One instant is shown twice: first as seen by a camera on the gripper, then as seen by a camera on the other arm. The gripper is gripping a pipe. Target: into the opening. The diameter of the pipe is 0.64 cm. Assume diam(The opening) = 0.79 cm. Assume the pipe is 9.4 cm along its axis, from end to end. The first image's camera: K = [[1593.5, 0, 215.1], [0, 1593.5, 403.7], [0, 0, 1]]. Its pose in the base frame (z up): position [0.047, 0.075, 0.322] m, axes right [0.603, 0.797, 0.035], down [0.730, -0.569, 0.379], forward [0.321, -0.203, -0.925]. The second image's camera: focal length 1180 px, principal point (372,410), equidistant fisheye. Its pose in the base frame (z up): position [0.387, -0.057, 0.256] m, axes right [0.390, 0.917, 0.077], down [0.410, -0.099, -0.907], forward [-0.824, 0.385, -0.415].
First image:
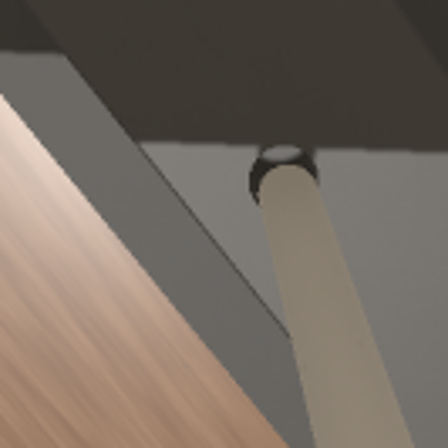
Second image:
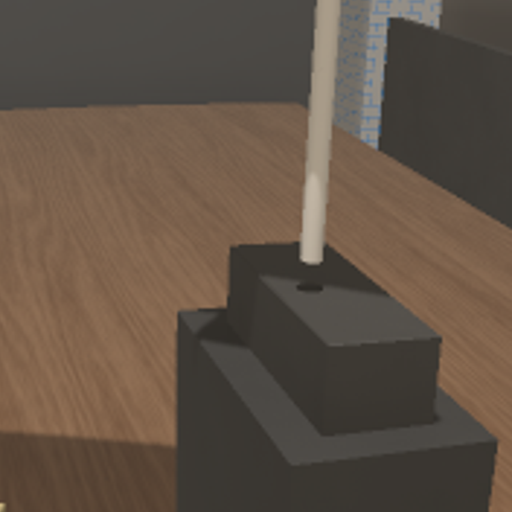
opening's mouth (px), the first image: (283,180)
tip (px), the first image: (288,193)
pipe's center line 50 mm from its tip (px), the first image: (337,358)
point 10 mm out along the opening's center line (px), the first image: (290,204)
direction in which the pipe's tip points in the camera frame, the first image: [-0.03, -0.38, 0.92]
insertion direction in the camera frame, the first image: [-0.03, -0.38, 0.92]
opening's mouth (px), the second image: (309,287)
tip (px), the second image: (311,259)
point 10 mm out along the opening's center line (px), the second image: (311,254)
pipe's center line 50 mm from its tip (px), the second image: (322,85)
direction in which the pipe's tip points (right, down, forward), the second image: [-0.08, 0.91, 0.41]
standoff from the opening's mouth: 8.2 mm
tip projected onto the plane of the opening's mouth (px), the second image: (309,287)
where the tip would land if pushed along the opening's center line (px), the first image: (282,174)
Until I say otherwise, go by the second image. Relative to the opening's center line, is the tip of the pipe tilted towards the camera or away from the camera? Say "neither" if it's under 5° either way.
neither
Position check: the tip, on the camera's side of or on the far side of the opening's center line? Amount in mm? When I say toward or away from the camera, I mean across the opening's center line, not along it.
far side, 0.7 mm
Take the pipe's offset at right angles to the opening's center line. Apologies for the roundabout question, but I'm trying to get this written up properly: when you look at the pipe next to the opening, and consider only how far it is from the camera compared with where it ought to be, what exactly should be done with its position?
Move it closer to the camera
